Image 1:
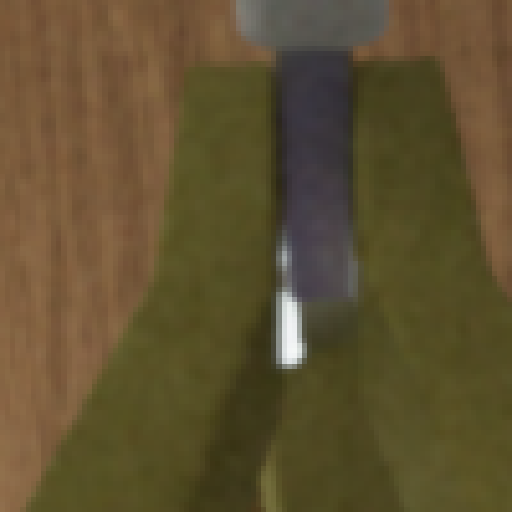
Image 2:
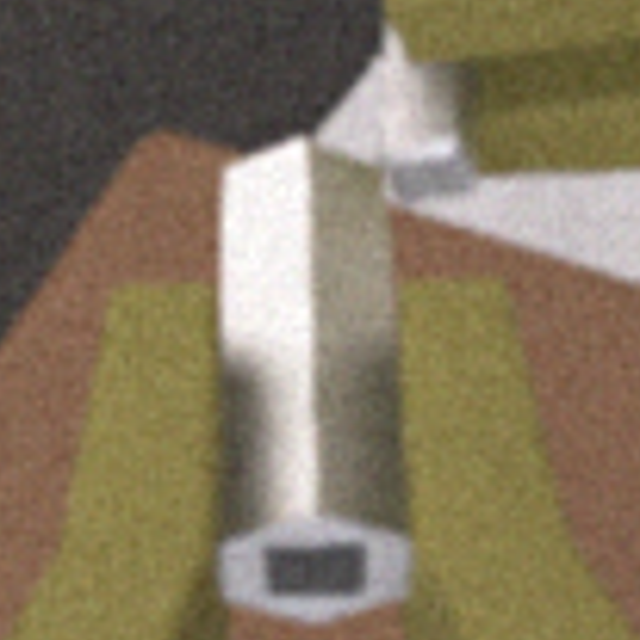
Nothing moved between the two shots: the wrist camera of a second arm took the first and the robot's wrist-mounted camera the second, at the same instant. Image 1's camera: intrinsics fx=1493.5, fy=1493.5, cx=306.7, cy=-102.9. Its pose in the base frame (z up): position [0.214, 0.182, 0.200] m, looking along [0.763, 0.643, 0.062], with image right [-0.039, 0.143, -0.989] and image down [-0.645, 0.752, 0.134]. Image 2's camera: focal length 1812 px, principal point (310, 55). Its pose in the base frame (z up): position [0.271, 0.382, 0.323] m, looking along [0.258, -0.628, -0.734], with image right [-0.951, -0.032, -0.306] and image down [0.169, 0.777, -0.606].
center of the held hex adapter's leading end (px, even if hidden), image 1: (303, 203)
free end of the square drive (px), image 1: (318, 277)
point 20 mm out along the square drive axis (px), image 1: (321, 392)
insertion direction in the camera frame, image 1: [-0.02, -0.76, -0.65]
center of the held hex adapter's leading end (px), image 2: (305, 195)
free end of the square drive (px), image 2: (428, 179)
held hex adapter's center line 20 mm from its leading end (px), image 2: (311, 413)
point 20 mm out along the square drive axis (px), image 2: (422, 396)
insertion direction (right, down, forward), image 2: [0.07, -0.70, 0.71]
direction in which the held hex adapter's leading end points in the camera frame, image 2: [-0.02, -0.70, 0.71]
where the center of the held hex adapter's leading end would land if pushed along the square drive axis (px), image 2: (306, 189)
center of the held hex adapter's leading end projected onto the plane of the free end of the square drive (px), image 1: (303, 198)

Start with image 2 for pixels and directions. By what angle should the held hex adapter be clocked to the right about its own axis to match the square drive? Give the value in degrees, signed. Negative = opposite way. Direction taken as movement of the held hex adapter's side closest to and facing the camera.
-18

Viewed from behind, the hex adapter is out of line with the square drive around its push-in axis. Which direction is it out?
Clockwise

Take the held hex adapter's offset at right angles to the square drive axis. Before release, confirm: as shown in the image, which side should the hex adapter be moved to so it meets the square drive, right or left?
Right

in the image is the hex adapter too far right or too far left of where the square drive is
too far left

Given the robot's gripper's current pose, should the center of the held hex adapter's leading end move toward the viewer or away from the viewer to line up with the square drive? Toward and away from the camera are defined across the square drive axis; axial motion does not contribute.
toward

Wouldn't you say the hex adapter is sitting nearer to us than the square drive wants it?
No

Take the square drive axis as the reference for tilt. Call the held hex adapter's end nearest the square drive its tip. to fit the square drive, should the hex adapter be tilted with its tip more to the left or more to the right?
right

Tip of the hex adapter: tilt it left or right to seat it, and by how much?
Right by 5°

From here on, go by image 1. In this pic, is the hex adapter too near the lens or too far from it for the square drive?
Too far

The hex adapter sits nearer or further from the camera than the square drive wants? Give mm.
Further, 9 mm.
